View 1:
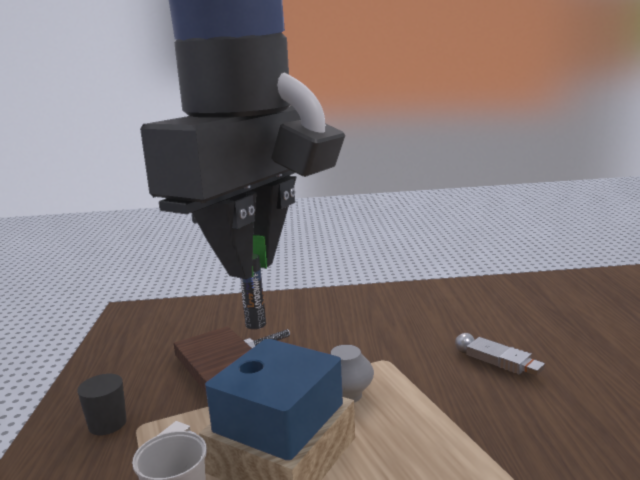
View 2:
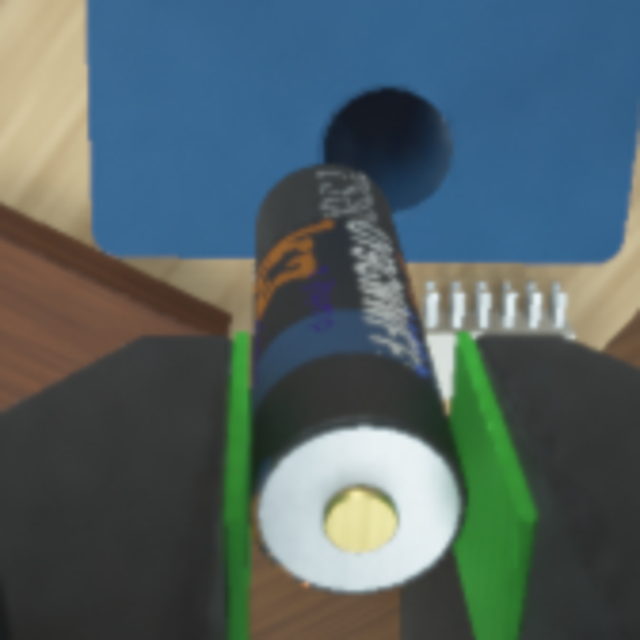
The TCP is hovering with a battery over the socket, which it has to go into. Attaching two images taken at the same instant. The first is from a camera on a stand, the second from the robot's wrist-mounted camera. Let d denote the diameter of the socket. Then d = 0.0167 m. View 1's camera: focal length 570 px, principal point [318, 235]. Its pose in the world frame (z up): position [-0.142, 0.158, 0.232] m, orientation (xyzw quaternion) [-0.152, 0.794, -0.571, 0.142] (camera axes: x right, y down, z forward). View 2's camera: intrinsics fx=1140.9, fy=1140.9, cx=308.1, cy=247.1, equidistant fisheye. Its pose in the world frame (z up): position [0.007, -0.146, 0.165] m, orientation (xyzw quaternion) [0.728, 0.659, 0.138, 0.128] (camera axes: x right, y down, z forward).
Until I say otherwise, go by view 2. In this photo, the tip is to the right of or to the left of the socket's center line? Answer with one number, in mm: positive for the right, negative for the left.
-9

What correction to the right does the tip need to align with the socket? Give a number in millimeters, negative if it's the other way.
9

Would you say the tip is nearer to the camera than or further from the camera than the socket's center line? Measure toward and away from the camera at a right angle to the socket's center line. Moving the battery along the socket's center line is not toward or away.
Nearer

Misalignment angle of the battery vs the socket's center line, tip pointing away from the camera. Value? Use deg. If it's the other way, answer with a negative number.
-1
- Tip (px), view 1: [256, 325]
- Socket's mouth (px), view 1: [251, 366]
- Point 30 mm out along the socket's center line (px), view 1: [247, 327]
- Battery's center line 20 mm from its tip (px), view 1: [253, 298]
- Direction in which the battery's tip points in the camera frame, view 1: [0.06, 0.95, 0.30]
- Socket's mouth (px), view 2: [388, 153]
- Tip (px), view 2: [324, 228]
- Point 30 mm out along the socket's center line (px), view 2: [417, 239]
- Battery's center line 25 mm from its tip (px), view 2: [338, 338]
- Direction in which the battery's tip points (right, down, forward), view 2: [-0.03, -0.38, 0.92]
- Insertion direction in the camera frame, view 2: [-0.03, -0.37, 0.93]
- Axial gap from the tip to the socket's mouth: 27 mm
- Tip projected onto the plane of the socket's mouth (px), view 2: [314, 152]
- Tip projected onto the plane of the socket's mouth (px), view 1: [259, 359]

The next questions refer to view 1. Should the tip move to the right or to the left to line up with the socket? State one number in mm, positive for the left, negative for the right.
6

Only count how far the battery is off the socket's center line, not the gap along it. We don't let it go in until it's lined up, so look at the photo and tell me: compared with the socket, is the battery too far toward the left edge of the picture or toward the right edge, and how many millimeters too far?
Toward the right edge, 6 mm
